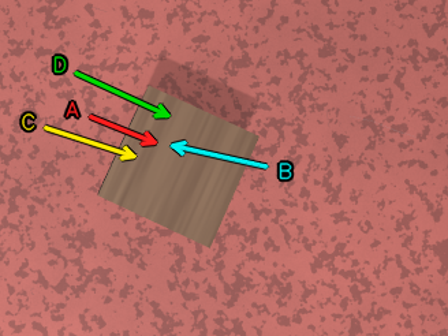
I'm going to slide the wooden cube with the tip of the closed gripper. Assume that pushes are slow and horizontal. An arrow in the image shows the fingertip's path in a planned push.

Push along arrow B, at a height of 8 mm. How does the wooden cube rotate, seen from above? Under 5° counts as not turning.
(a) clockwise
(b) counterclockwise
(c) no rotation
b
